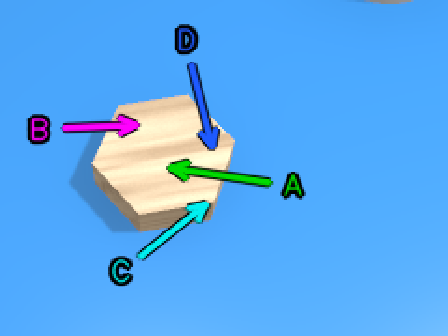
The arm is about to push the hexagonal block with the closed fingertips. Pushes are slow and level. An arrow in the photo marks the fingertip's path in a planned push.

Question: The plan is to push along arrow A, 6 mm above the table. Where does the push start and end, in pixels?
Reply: From [268, 182] to [171, 168]

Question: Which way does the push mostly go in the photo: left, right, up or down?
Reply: left

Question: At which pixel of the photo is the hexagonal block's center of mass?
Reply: [163, 162]

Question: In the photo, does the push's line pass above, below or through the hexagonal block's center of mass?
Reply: Through it

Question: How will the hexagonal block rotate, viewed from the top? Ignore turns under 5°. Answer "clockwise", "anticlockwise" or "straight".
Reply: straight
